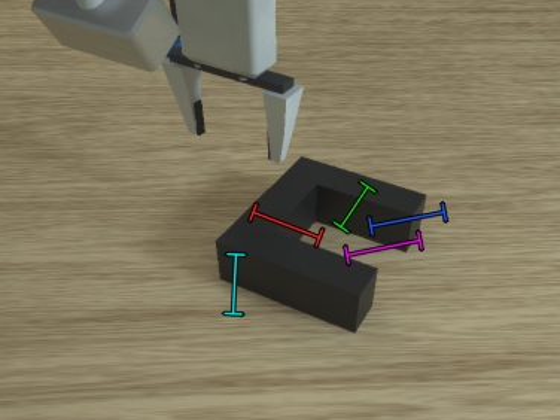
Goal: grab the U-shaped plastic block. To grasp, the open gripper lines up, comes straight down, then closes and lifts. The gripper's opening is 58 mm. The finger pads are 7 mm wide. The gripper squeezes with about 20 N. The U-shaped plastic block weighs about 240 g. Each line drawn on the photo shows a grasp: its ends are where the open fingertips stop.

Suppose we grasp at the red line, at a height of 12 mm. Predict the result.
It's held firmly, and lifts cleanly.
